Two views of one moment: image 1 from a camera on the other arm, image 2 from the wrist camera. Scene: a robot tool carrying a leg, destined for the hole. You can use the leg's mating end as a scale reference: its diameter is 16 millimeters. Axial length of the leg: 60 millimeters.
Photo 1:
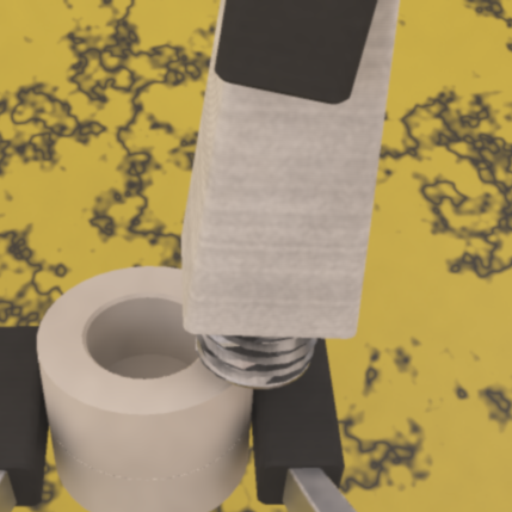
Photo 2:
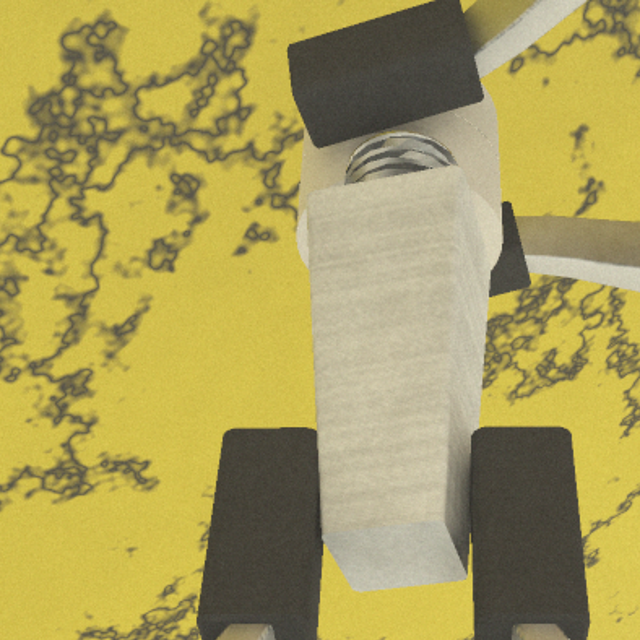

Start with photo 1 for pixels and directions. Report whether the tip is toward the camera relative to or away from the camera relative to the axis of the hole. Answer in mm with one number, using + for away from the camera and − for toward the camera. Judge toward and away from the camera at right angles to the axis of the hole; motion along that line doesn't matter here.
-3.7
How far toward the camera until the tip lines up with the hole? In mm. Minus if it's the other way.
-3.7
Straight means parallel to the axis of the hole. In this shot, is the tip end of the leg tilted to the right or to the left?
It's tilted to the left.
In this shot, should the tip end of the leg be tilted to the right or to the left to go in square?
It should be tilted to the right.
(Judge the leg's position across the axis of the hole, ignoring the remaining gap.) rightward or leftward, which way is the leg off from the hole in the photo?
rightward
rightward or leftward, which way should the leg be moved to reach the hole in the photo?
leftward
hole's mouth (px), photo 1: (146, 333)
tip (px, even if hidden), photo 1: (253, 349)
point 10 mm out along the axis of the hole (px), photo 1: (143, 276)
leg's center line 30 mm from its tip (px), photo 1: (282, 154)
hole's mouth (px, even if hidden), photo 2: (399, 243)
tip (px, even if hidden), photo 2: (402, 172)
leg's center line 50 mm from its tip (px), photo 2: (397, 479)
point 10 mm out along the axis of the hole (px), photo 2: (398, 296)
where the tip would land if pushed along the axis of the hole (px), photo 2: (402, 169)
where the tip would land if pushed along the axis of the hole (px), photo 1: (253, 352)
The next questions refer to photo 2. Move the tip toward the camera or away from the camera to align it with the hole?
away
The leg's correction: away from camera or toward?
Away from the camera.
